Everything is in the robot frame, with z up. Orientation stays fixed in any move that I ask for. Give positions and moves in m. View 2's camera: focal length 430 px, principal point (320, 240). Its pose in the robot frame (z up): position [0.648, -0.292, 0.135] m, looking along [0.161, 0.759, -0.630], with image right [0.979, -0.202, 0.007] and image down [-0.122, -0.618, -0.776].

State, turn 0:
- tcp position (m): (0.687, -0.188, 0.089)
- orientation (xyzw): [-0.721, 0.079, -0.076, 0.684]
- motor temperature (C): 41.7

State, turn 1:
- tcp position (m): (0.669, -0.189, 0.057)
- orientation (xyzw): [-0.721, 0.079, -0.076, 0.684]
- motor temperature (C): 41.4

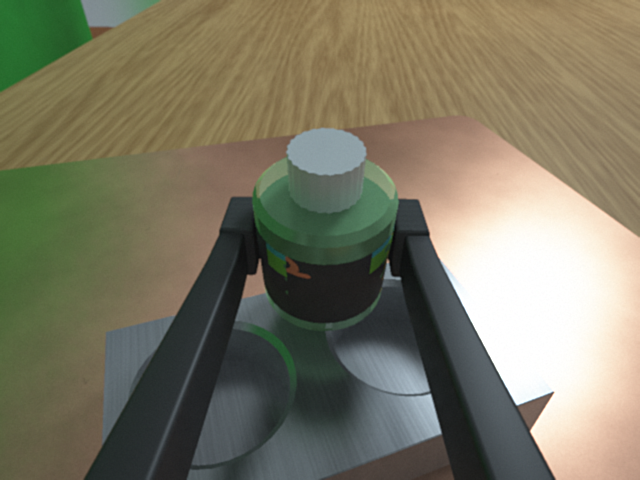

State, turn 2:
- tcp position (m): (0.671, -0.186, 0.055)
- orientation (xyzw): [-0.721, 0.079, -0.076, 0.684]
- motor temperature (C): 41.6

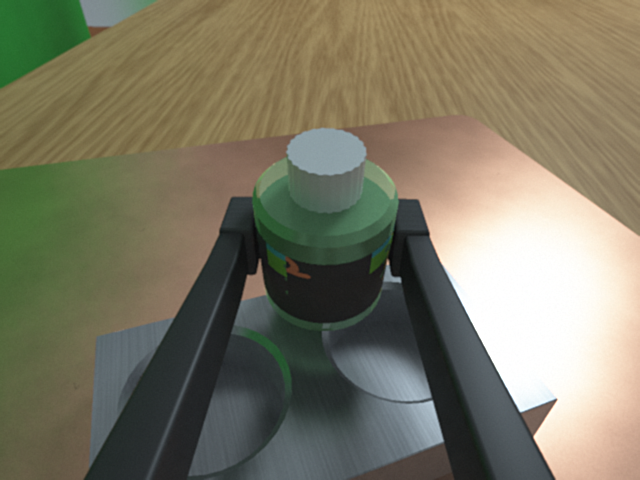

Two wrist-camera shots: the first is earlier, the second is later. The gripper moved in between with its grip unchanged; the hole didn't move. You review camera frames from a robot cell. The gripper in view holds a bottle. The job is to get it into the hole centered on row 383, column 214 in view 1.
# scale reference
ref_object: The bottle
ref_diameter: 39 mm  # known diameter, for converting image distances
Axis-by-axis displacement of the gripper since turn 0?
(-0.016, 0.002, -0.034)
